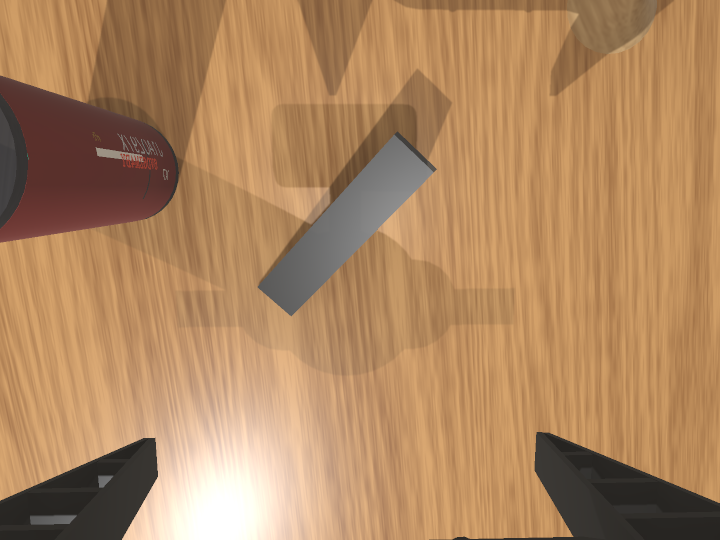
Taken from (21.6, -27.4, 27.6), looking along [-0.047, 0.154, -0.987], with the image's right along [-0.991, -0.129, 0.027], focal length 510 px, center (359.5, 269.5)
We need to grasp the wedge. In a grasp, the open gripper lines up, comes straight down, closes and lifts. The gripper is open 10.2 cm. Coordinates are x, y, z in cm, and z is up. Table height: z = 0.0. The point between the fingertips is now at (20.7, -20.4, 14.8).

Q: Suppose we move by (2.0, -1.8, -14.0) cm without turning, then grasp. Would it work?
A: No
